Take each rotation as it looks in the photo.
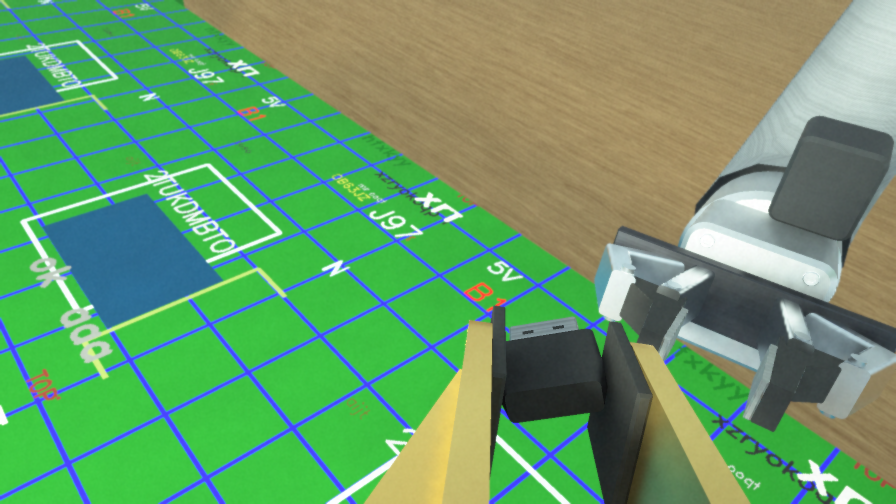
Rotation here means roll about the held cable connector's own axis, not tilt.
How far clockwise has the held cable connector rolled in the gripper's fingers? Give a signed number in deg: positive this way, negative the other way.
-19

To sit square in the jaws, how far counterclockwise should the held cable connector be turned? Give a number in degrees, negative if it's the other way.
-19
